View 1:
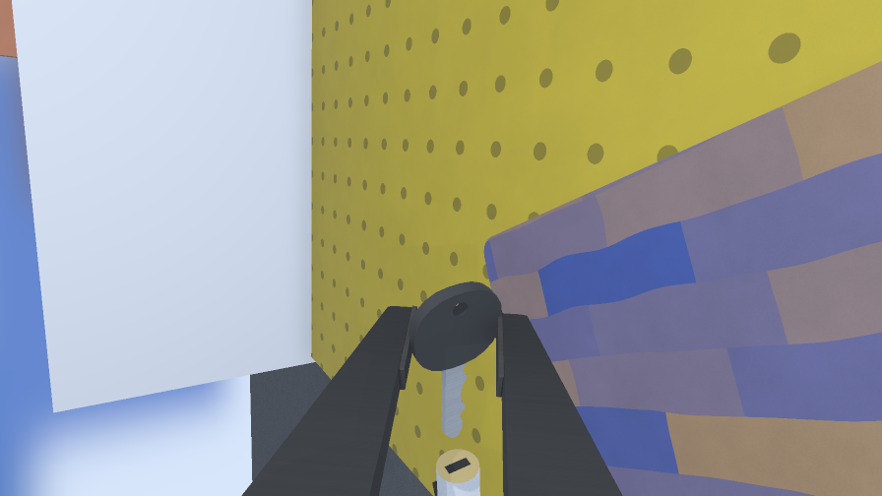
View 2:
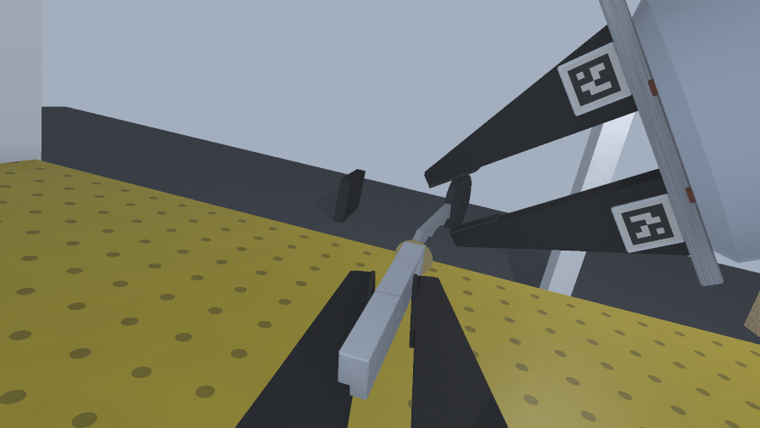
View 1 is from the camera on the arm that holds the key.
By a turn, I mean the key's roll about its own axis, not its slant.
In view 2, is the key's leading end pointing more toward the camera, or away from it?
toward
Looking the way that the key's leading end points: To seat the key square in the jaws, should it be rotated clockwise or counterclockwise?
clockwise
